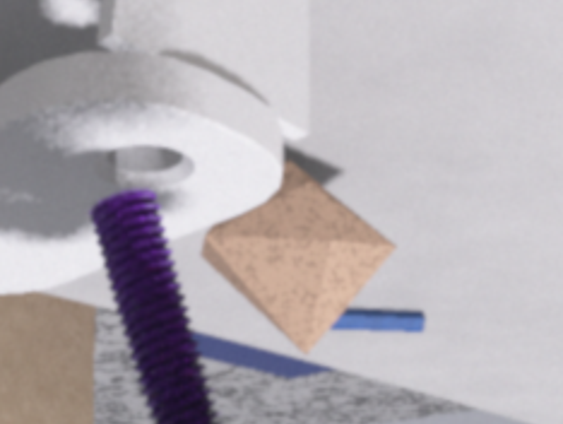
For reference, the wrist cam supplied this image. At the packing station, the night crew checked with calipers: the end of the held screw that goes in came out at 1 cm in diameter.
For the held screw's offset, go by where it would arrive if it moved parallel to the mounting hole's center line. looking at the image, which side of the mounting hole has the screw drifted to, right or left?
left
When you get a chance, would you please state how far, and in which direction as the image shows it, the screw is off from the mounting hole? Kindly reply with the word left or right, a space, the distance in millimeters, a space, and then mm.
left 2.9 mm
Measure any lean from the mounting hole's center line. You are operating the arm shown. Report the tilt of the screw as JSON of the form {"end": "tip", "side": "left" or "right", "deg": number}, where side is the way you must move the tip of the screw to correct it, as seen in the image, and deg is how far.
{"end": "tip", "side": "right", "deg": 17}
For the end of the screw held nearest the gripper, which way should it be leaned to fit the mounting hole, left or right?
left
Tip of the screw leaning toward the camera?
Yes
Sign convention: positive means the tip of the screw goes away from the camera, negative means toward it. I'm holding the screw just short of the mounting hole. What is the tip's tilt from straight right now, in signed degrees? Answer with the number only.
-5
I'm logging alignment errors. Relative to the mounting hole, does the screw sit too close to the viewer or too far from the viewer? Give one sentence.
It sits too close to the viewer.
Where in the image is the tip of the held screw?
(122, 202)
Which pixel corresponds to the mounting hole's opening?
(144, 167)
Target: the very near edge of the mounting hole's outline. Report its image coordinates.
(145, 150)
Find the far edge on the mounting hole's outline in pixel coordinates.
(142, 183)
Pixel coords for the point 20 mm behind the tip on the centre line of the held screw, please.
(160, 336)
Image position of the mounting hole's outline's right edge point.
(182, 168)
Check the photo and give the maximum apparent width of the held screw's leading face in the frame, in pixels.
68
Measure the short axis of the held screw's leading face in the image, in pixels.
21
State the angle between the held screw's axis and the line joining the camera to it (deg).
72
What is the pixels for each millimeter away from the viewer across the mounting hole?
2.9
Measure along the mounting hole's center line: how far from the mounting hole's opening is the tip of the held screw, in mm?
7.3 mm
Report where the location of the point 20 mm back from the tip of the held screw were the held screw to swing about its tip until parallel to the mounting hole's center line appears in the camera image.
(116, 340)
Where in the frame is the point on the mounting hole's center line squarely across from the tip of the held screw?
(141, 213)
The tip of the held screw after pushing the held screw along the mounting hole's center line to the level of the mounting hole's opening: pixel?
(124, 155)
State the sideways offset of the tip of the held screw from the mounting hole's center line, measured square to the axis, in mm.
4.8
